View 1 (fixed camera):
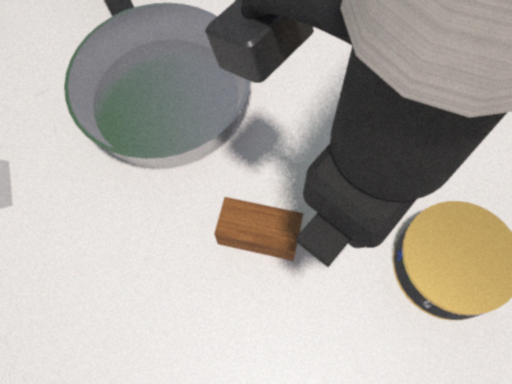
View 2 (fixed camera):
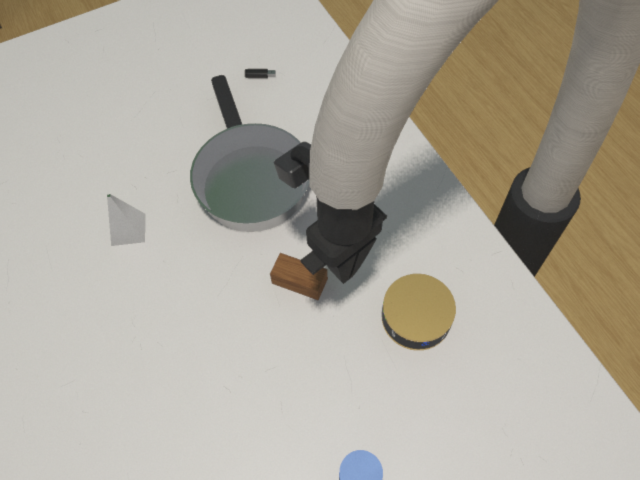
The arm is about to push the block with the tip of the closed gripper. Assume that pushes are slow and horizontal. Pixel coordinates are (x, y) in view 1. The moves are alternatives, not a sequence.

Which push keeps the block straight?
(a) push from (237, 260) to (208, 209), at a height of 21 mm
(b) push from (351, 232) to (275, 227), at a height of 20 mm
(b)
